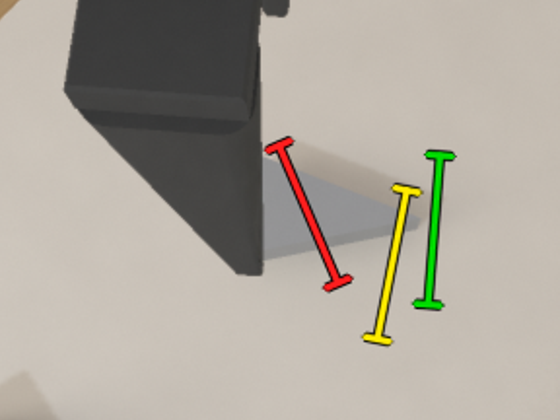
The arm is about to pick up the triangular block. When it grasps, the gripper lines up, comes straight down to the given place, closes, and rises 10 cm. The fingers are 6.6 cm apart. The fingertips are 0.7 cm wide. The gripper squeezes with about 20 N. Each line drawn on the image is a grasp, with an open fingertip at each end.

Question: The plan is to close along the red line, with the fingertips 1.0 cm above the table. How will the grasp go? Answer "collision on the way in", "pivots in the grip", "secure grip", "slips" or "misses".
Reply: slips
